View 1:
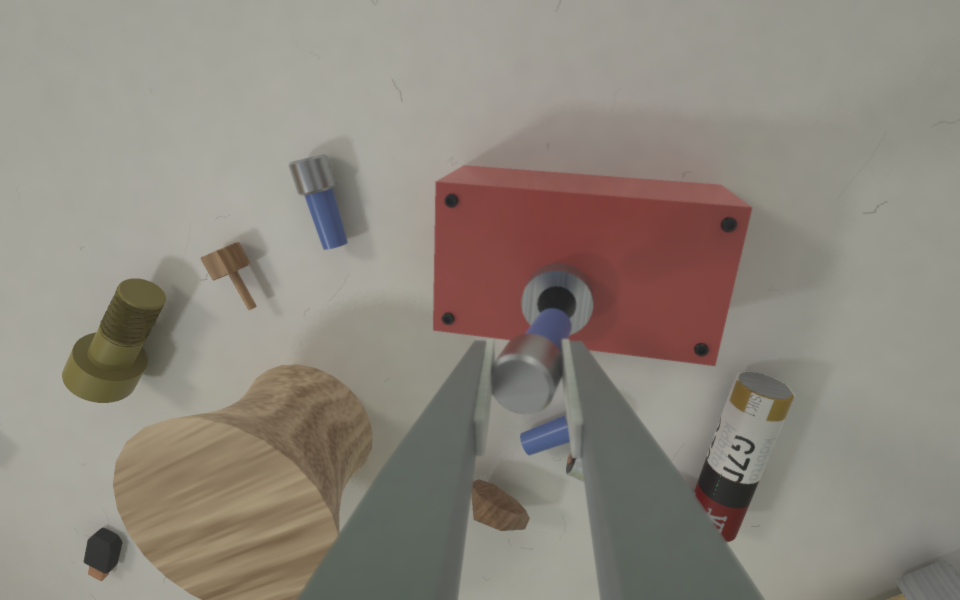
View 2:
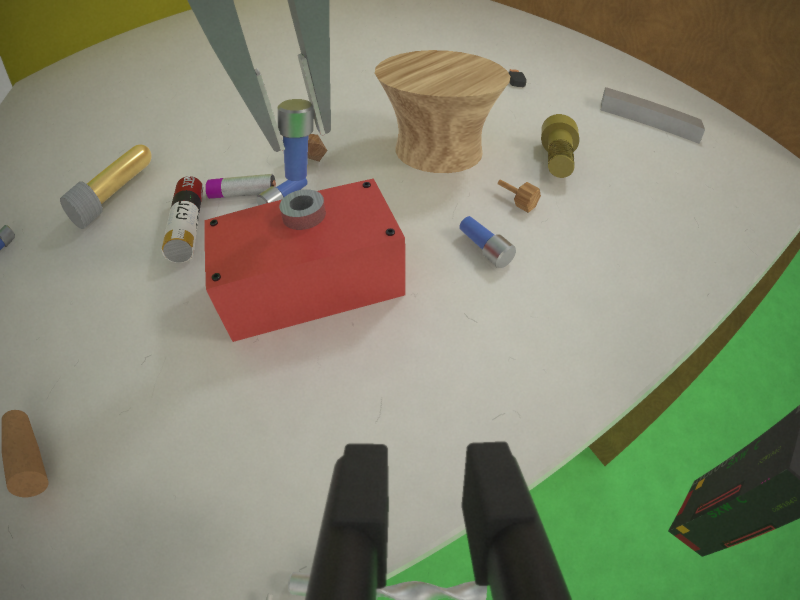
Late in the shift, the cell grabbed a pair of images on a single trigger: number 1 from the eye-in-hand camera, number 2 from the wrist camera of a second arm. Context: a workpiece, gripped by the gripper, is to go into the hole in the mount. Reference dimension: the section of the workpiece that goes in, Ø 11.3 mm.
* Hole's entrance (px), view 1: (556,304)
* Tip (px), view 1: (553,325)
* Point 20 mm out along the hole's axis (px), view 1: (552,330)
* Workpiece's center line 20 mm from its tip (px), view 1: (536,355)
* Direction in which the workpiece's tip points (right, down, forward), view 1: [0.34, -0.35, 0.87]
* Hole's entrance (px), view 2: (301,202)
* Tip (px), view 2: (295,175)
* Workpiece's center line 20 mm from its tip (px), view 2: (295,137)
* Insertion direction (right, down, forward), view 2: [0.01, 0.64, 0.77]
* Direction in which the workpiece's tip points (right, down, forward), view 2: [-0.12, 0.68, 0.72]
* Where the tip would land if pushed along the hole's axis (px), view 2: (301,202)
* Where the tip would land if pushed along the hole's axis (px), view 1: (557,304)

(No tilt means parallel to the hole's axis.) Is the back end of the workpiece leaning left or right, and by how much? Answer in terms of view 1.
Left, 9°

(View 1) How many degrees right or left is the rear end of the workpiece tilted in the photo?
9° left.

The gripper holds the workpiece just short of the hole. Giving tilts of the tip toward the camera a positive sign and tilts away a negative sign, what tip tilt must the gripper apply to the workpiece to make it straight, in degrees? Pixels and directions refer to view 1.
-2°

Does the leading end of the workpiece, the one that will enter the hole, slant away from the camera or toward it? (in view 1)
toward

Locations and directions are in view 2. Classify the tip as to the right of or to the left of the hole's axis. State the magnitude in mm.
Left, 0.1 mm
